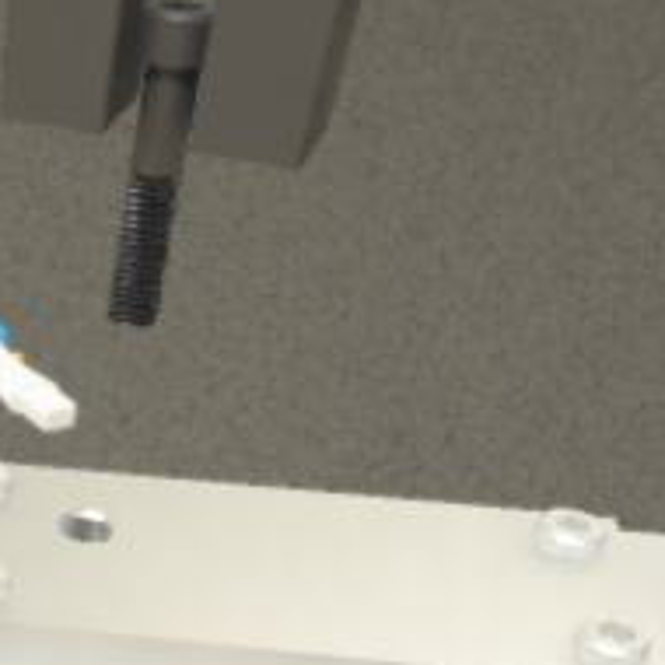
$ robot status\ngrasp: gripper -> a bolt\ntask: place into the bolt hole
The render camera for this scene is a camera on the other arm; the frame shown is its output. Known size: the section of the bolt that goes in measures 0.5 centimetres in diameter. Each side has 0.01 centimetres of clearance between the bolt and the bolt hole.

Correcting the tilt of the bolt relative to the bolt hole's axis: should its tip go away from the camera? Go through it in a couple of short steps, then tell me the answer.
If it were straight, the bolt would be seen about 65° from end-on
It's seen about 71° from end-on
Its rear end leans 71 - 65 = 6° away from the camera, so its tip points towards the camera
Answer: yes

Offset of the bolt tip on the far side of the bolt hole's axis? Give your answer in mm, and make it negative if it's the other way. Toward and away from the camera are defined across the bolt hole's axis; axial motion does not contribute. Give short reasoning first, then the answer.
Tip at [131, 320], bolt hole at [87, 526]
Gap along the axis ≈ 21.4 mm
Pushed straight in, it lands at [99, 515]
Its miss has a component of 12.9 px away from the camera
Scale that way ≈ 5.04 px/mm
Offset = 12.9 / 5.04 = 2.6 mm
Answer: 2.6

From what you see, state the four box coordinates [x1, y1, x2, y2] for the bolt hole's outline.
[61, 512, 114, 540]

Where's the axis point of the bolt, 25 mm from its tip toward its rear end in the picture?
[175, 53]

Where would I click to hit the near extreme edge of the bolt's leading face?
[129, 329]

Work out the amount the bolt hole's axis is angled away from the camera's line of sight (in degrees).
60 deg

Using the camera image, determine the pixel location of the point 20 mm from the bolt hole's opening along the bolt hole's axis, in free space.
[117, 344]

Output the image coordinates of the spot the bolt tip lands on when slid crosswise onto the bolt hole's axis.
[119, 331]
